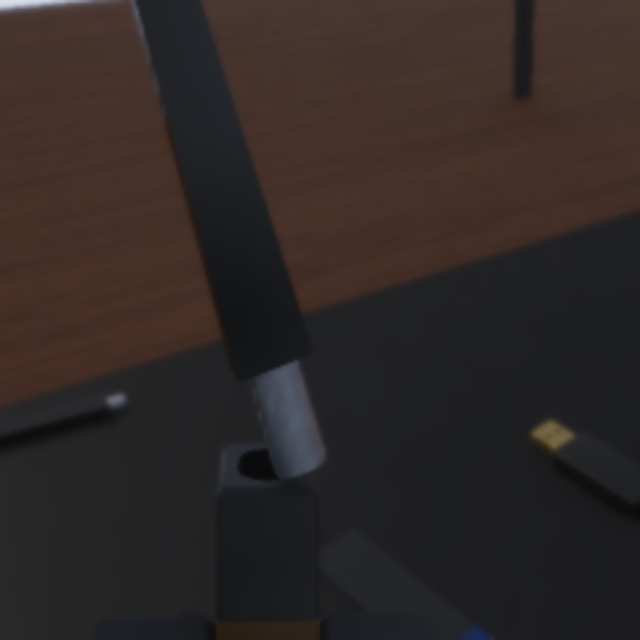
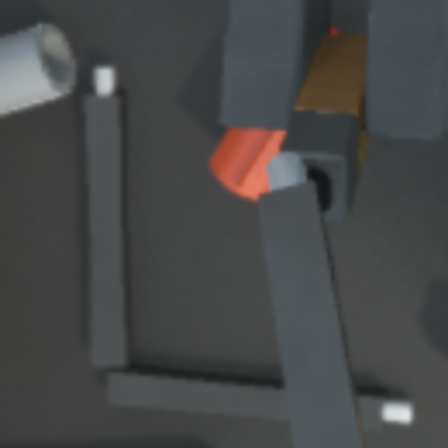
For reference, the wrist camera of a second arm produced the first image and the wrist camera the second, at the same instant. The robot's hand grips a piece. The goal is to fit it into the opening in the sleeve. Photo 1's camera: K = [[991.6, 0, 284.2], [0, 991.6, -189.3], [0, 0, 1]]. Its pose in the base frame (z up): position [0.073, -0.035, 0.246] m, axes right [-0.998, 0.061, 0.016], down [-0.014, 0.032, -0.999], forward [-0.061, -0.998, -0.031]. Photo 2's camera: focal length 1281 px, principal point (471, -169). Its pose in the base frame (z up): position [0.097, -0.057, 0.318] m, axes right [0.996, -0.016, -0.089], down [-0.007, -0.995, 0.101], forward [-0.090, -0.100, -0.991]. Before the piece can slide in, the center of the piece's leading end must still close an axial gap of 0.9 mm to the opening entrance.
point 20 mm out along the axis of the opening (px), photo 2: (265, 334)
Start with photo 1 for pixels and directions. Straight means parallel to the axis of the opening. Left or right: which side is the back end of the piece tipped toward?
Left
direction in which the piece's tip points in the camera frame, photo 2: [-0.24, -0.49, 0.84]
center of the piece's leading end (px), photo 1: (301, 466)
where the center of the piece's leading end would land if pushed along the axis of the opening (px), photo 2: (287, 165)
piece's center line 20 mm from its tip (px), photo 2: (312, 336)
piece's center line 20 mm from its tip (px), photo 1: (216, 178)
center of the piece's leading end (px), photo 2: (285, 170)
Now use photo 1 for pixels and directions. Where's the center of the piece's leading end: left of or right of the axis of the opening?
right
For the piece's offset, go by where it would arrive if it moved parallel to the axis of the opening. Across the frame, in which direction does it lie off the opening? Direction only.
right
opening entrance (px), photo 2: (311, 190)
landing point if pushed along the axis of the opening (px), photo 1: (301, 480)
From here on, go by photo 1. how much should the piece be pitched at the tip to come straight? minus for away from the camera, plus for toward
-8.9°
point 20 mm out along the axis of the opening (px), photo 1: (268, 173)
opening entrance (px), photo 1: (267, 463)
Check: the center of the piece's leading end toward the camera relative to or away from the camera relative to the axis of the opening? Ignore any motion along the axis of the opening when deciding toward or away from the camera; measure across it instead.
toward
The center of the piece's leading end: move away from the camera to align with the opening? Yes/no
yes
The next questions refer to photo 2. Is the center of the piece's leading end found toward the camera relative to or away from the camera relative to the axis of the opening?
toward
